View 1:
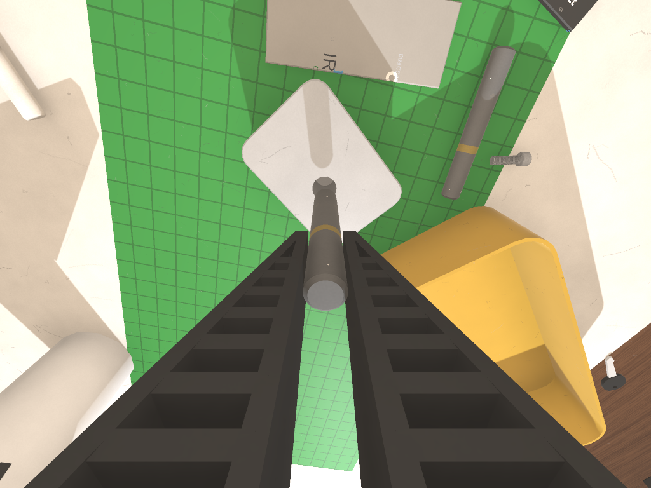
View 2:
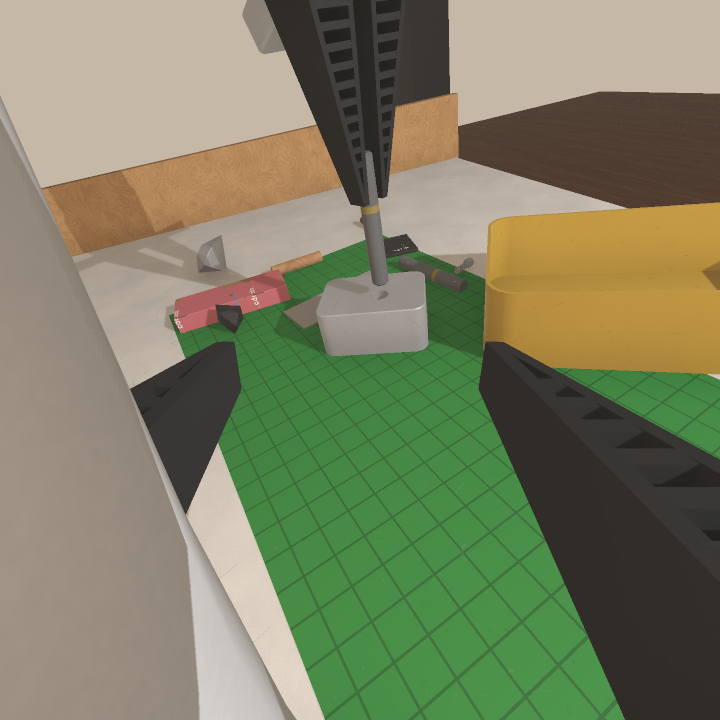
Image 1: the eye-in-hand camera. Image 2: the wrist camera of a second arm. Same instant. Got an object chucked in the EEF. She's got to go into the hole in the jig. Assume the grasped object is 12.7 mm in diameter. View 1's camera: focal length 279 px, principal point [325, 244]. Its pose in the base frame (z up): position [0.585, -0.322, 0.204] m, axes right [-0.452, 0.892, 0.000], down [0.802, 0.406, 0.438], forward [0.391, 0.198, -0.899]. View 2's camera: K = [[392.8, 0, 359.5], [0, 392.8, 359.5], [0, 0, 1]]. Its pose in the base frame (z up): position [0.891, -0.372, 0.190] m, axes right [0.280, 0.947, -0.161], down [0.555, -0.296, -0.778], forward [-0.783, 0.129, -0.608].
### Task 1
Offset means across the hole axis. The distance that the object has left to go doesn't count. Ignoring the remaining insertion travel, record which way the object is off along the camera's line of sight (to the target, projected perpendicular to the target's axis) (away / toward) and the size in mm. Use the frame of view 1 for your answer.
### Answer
Away, 3.1 mm

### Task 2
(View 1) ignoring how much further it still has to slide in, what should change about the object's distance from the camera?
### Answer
make it closer

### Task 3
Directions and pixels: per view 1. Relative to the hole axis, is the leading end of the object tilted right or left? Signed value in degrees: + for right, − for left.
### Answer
0

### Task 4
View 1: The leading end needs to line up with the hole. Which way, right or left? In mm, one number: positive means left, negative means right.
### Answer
0.7

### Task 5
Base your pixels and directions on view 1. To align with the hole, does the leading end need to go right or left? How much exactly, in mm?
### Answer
0.7 mm left
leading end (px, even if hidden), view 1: [325, 199]
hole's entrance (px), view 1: [324, 188]
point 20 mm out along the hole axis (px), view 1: [324, 198]
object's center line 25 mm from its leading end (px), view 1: [325, 214]
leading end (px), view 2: [380, 282]
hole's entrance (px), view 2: [379, 294]
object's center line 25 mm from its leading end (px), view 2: [376, 251]
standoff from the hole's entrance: 11.2 mm
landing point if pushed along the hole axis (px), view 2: [382, 295]
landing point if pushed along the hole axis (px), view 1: [325, 193]

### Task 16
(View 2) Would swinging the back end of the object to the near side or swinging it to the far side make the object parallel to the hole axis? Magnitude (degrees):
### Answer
0 deg

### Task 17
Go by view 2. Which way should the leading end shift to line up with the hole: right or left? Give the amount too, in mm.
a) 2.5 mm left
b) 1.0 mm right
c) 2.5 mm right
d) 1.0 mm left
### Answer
a

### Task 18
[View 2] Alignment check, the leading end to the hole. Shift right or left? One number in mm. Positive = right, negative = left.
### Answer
-2.5
